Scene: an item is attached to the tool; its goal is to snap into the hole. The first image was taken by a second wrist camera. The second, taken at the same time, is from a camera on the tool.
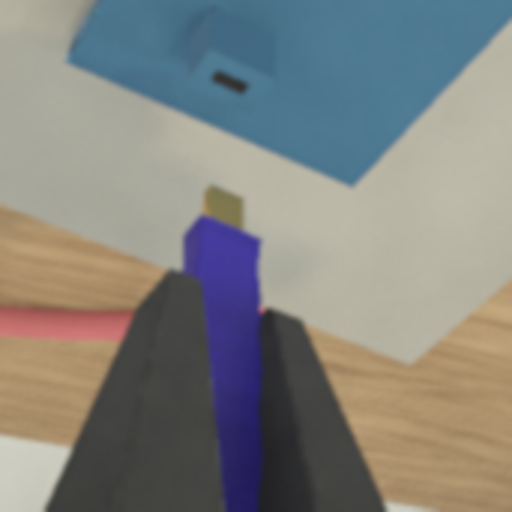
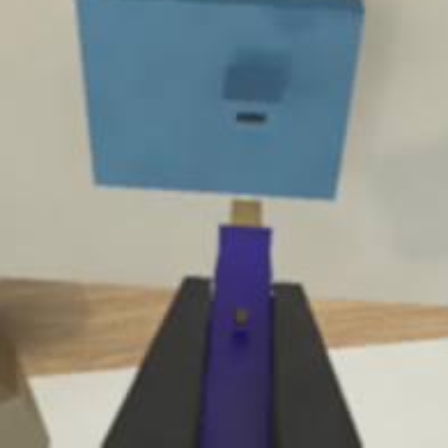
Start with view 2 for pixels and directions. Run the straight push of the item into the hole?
Yes. It's lined up and straight, so push it straight in.

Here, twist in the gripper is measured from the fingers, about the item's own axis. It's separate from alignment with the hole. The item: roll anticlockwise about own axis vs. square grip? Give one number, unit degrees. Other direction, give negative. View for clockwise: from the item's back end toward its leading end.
0

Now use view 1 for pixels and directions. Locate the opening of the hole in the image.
(230, 82)

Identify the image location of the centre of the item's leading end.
(224, 195)

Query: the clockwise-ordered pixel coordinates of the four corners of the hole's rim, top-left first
(217, 69), (251, 84), (242, 95), (208, 80)

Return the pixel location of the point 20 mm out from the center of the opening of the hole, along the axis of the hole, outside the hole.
(223, 209)

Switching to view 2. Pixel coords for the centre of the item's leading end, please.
(246, 203)

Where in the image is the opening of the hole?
(251, 117)

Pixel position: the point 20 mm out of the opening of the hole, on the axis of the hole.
(246, 214)

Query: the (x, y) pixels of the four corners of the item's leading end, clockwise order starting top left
(231, 198), (262, 200), (261, 208), (231, 206)

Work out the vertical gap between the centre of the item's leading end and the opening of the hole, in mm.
18

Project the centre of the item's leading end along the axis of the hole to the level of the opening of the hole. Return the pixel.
(251, 117)

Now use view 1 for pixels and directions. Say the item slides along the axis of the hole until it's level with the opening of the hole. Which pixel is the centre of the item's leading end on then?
(230, 82)
